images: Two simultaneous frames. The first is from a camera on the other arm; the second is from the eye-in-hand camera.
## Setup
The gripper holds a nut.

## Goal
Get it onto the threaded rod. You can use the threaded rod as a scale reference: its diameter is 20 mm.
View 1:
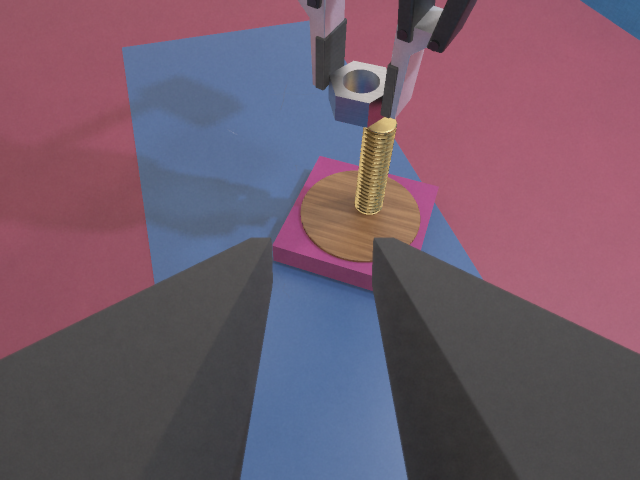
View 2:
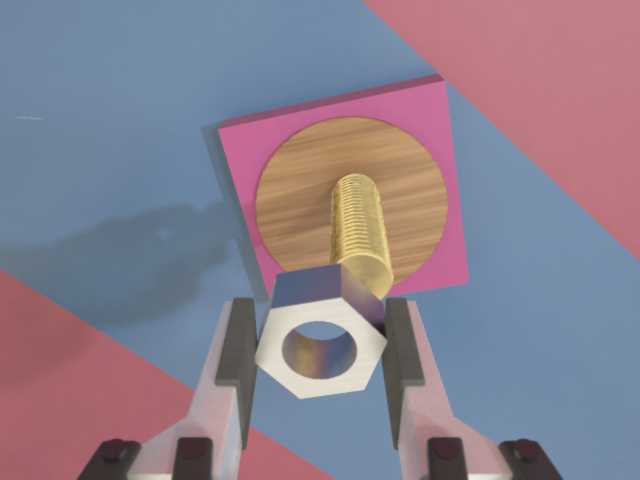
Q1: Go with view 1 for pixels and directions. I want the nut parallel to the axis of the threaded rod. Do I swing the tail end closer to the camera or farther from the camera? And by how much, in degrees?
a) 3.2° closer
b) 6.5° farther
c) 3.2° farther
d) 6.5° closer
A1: c
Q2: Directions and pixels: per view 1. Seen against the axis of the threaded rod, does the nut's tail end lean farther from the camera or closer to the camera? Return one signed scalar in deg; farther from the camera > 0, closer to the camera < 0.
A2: -3.2
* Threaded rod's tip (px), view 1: (380, 121)
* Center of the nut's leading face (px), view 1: (359, 106)
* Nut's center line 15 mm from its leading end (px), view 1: (361, 84)
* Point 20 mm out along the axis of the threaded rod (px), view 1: (385, 91)
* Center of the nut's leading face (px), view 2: (321, 312)
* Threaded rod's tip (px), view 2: (361, 281)
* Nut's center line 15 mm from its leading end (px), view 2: (319, 346)
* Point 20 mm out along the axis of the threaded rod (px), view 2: (363, 318)
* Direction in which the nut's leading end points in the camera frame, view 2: [0.03, -0.49, 0.87]
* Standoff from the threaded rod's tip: 9.1 mm
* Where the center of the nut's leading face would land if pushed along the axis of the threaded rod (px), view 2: (322, 296)
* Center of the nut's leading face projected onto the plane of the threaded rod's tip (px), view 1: (358, 119)
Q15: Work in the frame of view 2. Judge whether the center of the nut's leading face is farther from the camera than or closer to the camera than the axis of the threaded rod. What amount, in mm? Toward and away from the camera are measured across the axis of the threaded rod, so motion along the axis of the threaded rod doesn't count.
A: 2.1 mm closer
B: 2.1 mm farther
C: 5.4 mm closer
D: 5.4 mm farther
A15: D
